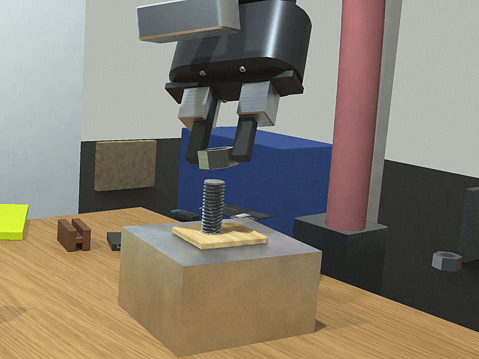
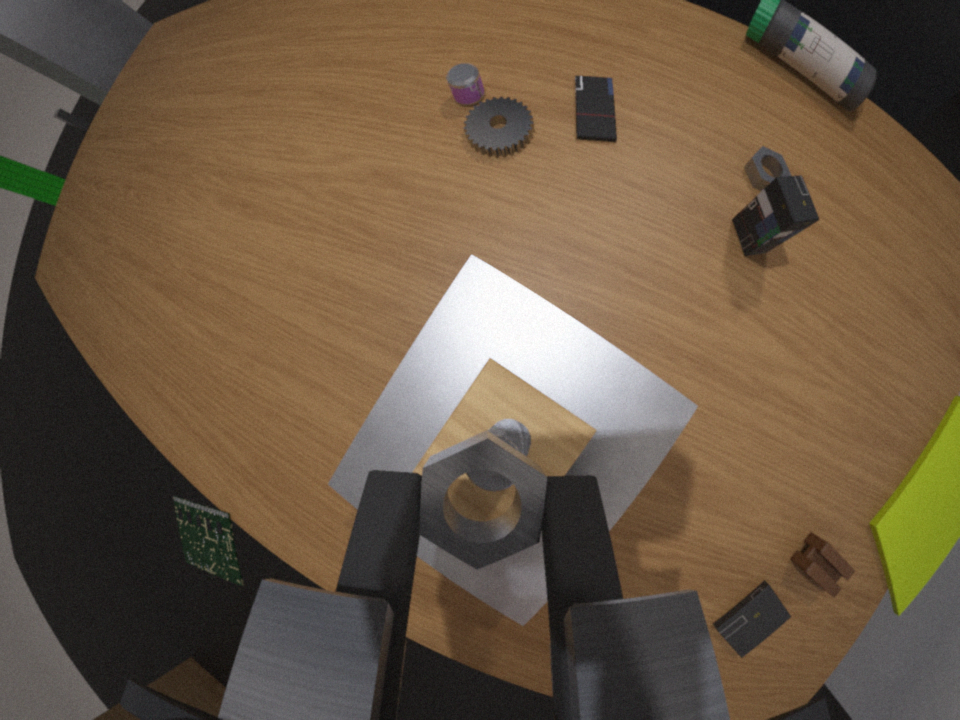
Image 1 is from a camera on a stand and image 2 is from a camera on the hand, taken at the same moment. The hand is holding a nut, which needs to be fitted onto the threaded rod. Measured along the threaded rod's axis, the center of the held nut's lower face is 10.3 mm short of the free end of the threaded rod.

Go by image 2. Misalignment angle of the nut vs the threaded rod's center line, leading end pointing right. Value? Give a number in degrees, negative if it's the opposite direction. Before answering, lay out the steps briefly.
Leading end at x=481, y=490
10 mm back along its center line: x=482, y=502
If it were straight, that would be at x=473, y=502
The difference has a component of 8.6 px right
At about 4.57 px/mm, that's 8.6 / 4.57 = 1.9 mm
Its back end leans asin(1.9 / 10) = 11° that way, so its leading end points left
Answer: -11
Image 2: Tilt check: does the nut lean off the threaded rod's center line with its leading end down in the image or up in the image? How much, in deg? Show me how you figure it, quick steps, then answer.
Leading end at x=481, y=490
10 mm back along its center line: x=482, y=502
If it were straight, that would be at x=473, y=502
The difference has a component of 0.7 px up in the image
At about 4.31 px/mm, that's 0.7 / 4.31 = 0.2 mm
Its back end leans asin(0.2 / 10) = 1° that way, so its leading end points down in the image
Answer: 1 degree down
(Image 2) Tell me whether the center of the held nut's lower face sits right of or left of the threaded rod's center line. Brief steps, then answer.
Leading end at x=481, y=490, threaded rod at x=492, y=464
Gap along the axis ≈ 10.3 mm
Pushed straight on, it lands at x=488, y=479
Its miss has a component of 3.8 px left
Scale that way ≈ 3.74 px/mm
Offset = 3.8 / 3.74 = 1.0 mm
Answer: Left
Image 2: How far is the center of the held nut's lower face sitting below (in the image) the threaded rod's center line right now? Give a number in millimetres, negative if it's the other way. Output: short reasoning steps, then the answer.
Leading end at x=481, y=490, threaded rod at x=492, y=464
Gap along the axis ≈ 10.3 mm
Pushed straight on, it lands at x=488, y=479
Its miss has a component of 15.1 px down in the image
Scale that way ≈ 3.63 px/mm
Offset = 15.1 / 3.63 = 4.2 mm
Answer: 4.2
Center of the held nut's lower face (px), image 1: x=219, y=166
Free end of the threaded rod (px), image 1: x=214, y=181
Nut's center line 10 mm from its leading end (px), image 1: x=217, y=153
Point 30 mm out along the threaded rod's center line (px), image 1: x=217, y=141
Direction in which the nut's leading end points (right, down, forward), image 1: [0.10, 0.99, 0.12]
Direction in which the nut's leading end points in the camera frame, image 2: [0.00, 0.05, 1.00]
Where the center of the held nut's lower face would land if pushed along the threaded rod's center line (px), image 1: x=218, y=180
